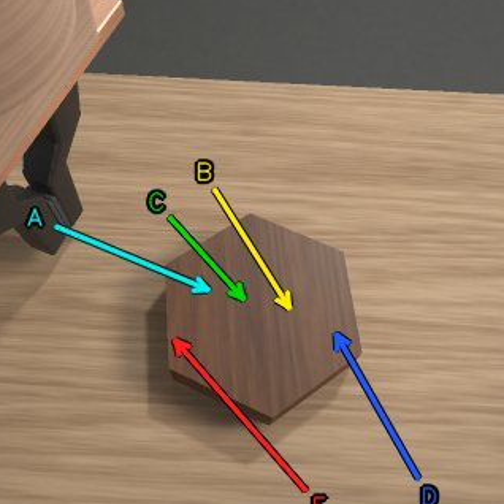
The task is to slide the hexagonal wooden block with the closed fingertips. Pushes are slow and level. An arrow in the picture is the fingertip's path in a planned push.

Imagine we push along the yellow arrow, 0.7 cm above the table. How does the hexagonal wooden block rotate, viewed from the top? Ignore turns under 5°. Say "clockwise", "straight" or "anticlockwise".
clockwise
